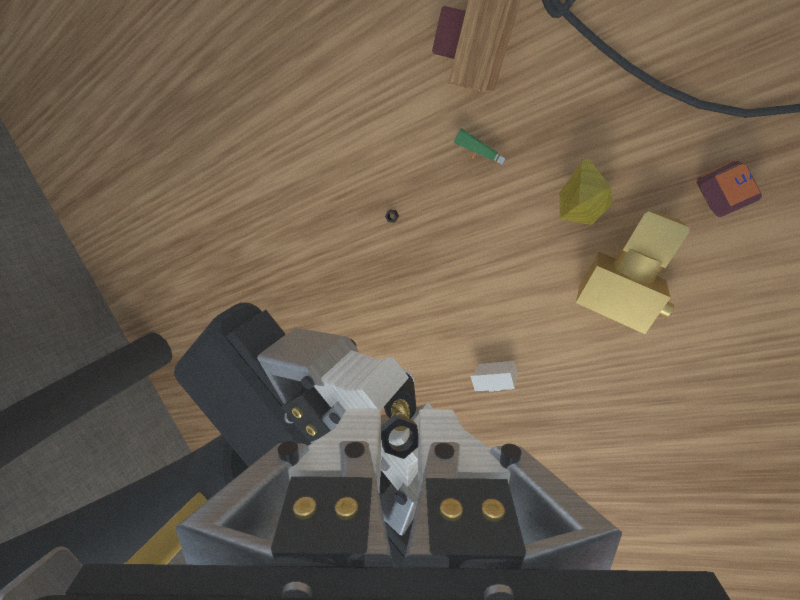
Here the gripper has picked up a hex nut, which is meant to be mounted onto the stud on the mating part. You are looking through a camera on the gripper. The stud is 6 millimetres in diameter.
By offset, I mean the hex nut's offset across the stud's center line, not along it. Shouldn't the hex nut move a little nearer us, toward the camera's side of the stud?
No

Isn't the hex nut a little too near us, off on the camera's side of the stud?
Yes

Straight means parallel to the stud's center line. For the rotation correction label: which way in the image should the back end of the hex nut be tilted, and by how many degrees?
Left, 11°

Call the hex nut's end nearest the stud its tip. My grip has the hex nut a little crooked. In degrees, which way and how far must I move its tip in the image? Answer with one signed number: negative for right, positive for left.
-11°

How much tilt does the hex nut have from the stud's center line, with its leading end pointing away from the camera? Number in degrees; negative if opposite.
6

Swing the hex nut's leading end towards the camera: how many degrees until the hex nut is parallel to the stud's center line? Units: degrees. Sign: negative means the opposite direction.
6

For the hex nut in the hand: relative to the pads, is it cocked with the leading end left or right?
Left
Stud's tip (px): (400,422)
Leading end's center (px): (397,433)
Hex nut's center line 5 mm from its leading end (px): (401,438)
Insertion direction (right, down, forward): [0.00, -0.09, 1.00]
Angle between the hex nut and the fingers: 29 degrees
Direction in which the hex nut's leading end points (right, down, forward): [-0.18, 0.01, 0.98]
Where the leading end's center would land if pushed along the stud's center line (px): (398,419)
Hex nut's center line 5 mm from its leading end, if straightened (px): (397,440)
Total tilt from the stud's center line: 12 degrees
